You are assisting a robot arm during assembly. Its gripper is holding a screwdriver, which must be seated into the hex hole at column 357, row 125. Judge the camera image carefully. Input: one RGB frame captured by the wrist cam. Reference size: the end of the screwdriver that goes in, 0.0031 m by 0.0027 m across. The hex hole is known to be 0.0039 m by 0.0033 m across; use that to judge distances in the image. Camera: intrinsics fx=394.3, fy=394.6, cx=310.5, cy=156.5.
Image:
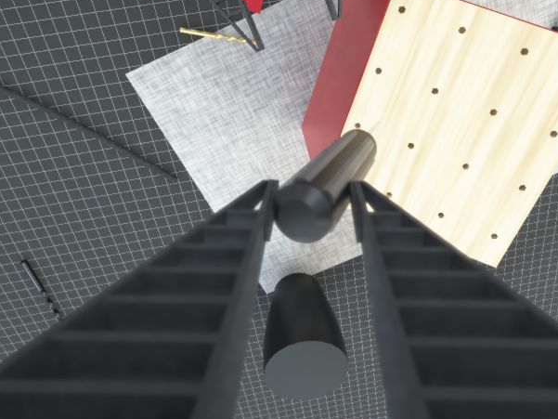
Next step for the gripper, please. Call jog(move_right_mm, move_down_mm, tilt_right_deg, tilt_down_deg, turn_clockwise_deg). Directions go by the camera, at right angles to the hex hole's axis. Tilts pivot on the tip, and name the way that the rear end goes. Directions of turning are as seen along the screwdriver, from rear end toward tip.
jog(-11.6, 3.4, 5, 2, 17)
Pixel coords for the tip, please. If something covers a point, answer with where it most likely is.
(378, 123)
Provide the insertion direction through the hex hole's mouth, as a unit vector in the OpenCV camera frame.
[0.22, -0.30, 0.93]
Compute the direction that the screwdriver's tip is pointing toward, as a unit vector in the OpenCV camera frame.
[0.31, -0.25, 0.92]
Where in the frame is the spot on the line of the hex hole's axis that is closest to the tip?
(356, 128)
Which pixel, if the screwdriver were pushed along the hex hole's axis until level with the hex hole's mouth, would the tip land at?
(379, 120)
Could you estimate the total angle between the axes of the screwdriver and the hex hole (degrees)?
5.9 degrees
